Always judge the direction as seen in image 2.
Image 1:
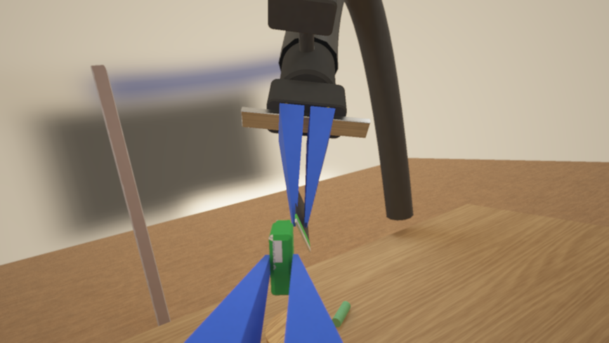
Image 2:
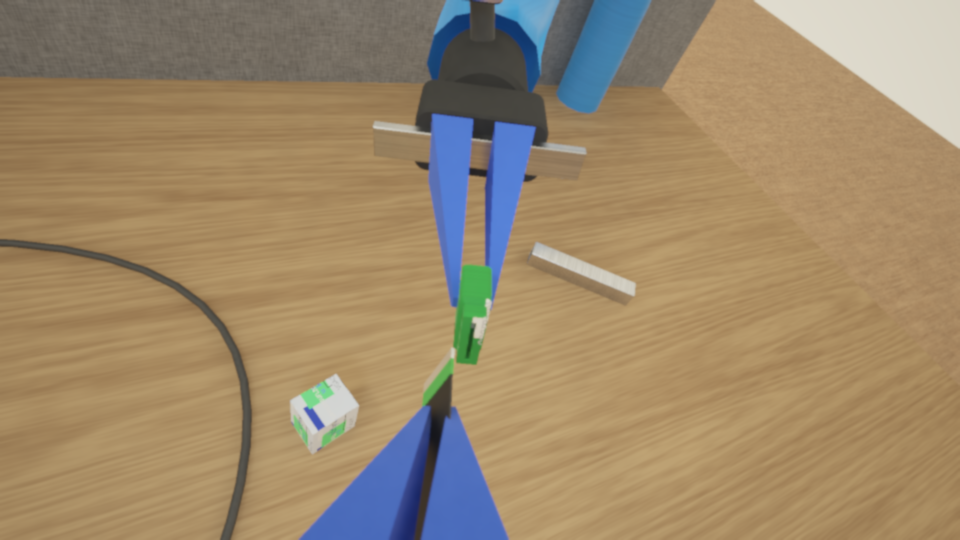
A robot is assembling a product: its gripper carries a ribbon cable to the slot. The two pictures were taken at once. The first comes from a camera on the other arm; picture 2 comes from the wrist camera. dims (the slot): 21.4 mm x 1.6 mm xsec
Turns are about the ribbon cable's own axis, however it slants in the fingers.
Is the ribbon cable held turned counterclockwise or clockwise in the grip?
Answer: clockwise

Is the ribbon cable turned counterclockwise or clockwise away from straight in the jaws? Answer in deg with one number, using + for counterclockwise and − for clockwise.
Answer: -28
